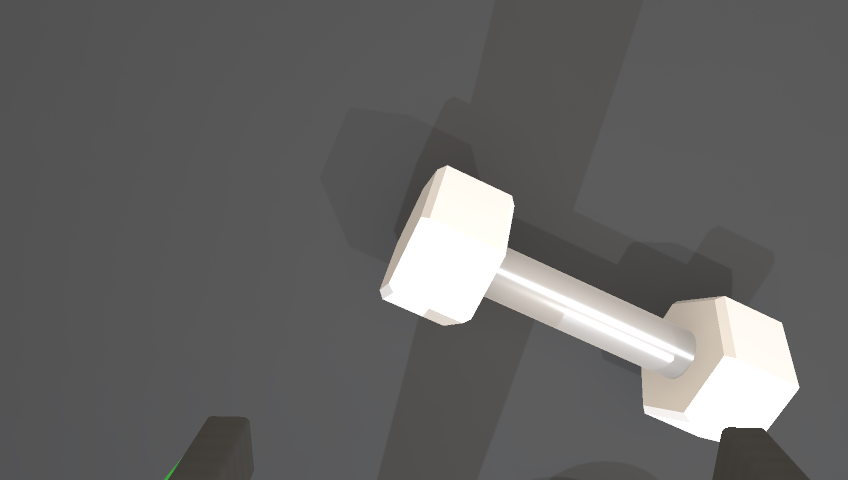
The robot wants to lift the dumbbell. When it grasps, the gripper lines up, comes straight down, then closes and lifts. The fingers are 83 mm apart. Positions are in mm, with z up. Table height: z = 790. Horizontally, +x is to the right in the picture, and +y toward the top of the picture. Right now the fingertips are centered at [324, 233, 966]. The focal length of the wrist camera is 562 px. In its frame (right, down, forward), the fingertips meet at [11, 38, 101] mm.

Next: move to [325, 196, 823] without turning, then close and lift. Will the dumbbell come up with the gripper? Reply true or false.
false

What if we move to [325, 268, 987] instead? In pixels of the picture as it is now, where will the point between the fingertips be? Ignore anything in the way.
[512, 322]

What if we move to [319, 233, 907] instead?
[445, 312]

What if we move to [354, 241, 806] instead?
[519, 204]

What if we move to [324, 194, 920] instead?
[464, 462]

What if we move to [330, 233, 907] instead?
[485, 313]
